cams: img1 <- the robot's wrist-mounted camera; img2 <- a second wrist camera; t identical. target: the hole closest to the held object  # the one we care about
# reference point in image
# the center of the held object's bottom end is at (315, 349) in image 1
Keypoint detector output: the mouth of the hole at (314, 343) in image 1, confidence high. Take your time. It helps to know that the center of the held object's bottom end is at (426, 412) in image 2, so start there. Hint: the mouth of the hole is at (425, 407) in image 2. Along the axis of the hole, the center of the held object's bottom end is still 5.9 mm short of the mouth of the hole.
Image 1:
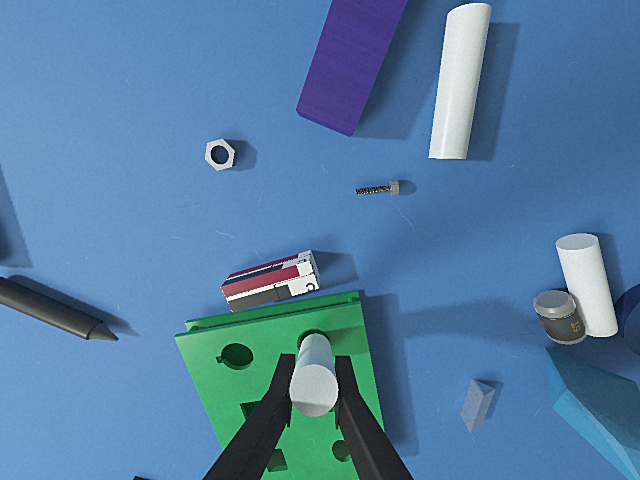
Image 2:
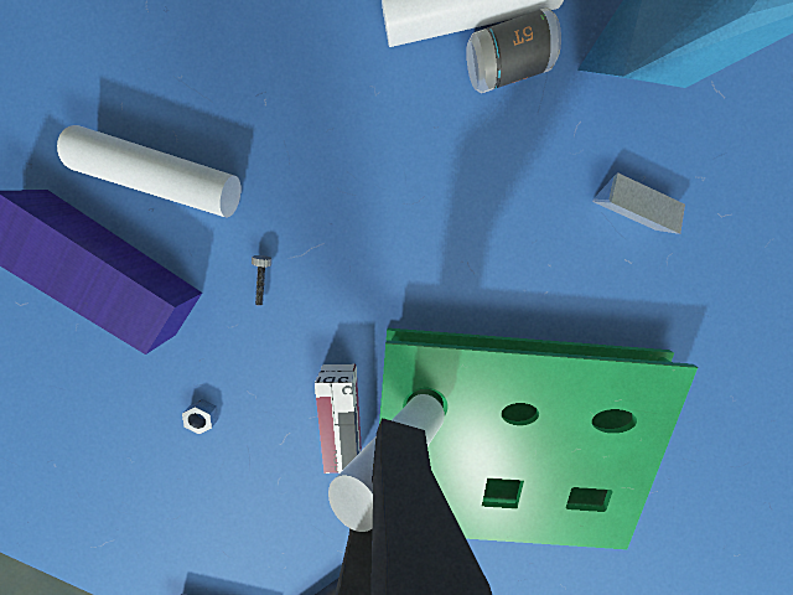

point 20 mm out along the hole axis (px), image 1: (313, 365)
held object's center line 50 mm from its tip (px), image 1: (314, 374)
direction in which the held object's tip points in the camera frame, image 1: [0.00, 0.15, 0.99]
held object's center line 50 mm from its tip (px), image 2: (380, 469)
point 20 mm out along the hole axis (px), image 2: (428, 432)
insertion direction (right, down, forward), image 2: [0.01, -0.30, 0.95]
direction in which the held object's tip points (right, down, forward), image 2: [0.43, -0.14, 0.89]
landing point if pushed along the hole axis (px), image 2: (425, 405)
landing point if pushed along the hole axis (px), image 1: (315, 343)
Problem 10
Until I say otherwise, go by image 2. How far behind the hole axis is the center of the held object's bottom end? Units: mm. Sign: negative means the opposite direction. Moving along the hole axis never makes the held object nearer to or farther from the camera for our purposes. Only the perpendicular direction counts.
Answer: -1
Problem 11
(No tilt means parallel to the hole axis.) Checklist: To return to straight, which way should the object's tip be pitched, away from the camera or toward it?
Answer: The tip should be pitched 12° toward the camera.
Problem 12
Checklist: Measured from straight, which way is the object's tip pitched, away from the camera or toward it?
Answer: The tip is pitched 12° away from the camera.
